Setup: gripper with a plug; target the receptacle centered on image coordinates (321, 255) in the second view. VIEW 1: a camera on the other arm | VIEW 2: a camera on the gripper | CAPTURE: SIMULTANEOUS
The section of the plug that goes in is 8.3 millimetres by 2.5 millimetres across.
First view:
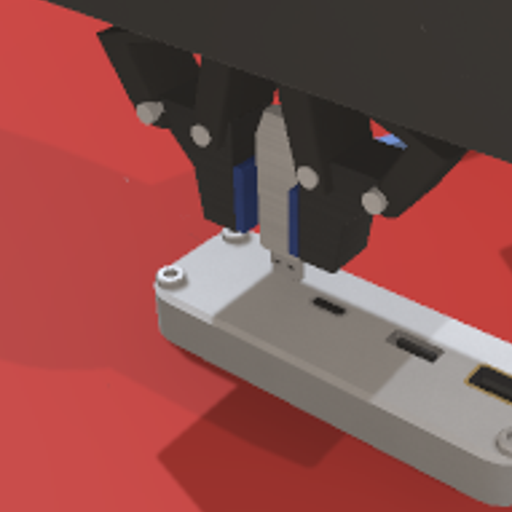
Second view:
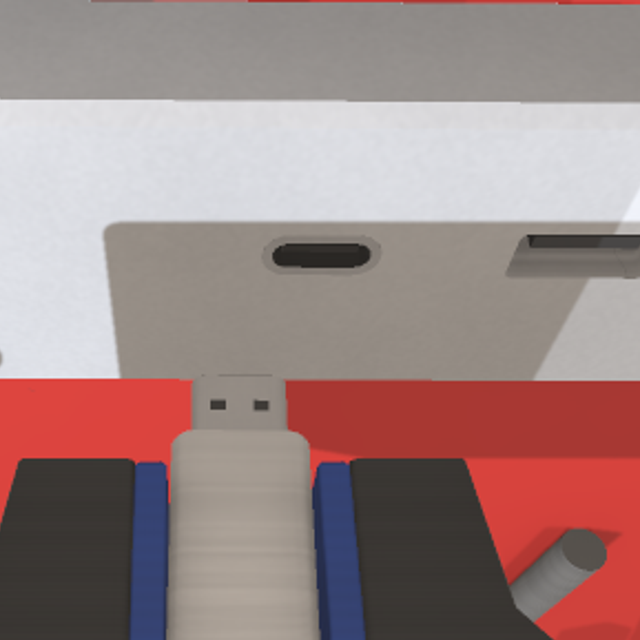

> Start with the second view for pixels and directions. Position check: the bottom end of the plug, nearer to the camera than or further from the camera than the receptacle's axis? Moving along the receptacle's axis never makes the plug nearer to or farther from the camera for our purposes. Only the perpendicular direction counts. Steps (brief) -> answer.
The second view: leading end at (238, 382), receptacle at (321, 255)
The first view: leading end at (287, 273), receptacle at (328, 306)
Let g be the gap along the axis, d the offset away from the second view's camera, and s the offset to the right in the second view
s ≈ -7.9 mm
In the second view it looks 9.8 mm out along the axis: 0.73 g + 0.69 d + 0.04 s = 9.8
In the first view it looks 7.2 mm out along the axis: 0.78 g - 0.55 d - 0.3 s = 7.2
Solving: g = 9.5 mm, d = 4.6 mm
=> Further

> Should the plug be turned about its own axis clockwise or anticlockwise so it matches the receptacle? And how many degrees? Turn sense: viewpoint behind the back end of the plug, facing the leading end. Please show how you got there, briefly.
Across its leading end, its midline runs from (192, 381) to (284, 382)
Matched to the receptacle, that would run from (192, 381) to (284, 383)
So it's rolled about 0°
=> 0°

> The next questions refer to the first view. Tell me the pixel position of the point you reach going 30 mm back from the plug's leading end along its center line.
(284, 155)

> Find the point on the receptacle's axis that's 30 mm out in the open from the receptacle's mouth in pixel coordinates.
(330, 195)

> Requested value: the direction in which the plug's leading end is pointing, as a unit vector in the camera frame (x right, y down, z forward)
[-0.05, 0.82, 0.56]

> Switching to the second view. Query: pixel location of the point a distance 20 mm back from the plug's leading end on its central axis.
(241, 590)

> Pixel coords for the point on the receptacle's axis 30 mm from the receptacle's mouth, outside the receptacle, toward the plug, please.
(348, 565)

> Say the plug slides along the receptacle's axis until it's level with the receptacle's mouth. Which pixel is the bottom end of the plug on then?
(236, 299)

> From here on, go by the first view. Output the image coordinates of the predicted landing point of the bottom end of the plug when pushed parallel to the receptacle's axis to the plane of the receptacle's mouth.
(288, 307)
